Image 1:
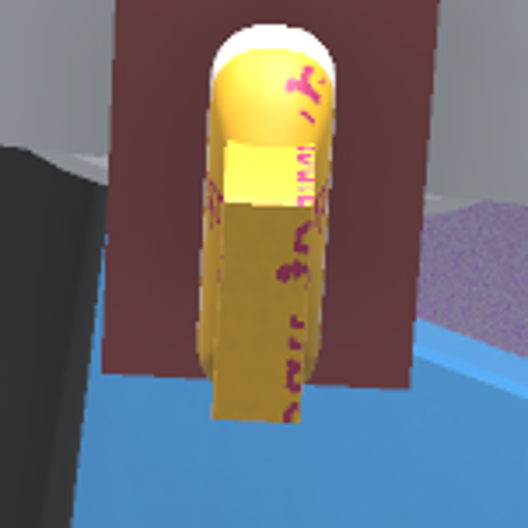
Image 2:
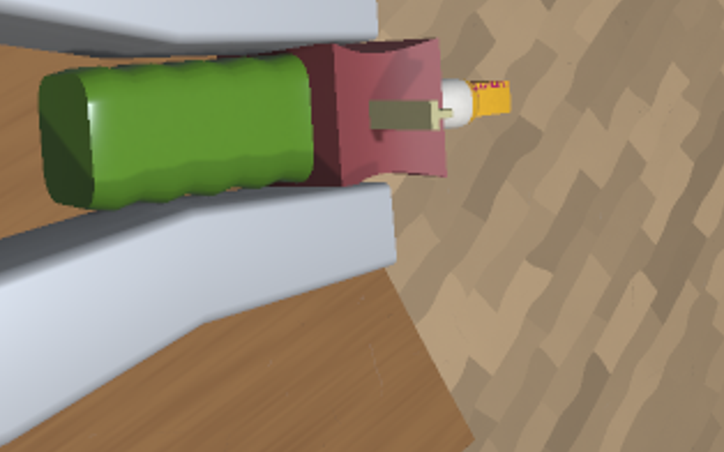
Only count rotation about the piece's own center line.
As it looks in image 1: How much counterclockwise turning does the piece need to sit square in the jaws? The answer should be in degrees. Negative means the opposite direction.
-3
